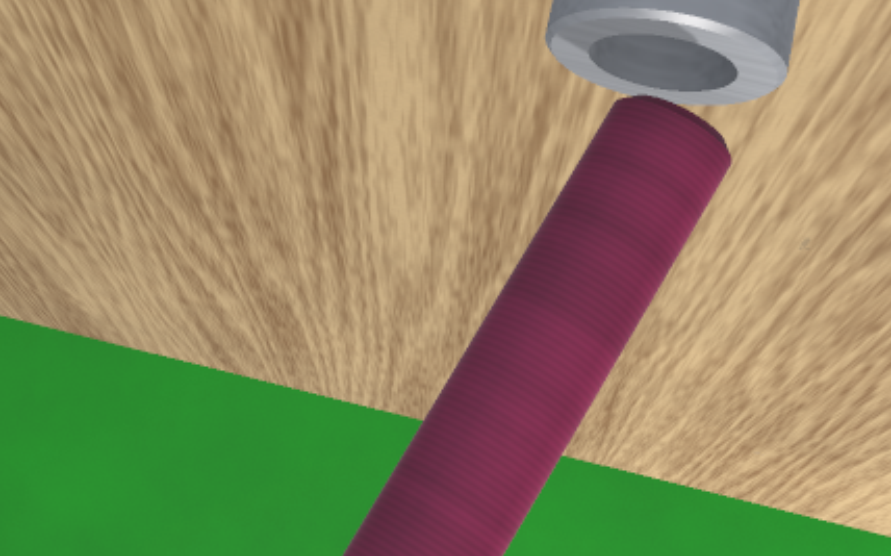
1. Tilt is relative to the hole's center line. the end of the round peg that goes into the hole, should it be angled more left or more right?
left
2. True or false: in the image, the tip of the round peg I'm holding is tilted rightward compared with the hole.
True
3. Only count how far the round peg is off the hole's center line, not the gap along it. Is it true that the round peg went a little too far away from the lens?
Yes
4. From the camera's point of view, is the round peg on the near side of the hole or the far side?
The far side.
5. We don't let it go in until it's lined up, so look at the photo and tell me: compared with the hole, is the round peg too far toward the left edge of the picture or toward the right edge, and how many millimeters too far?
Toward the right edge, 1.4 mm
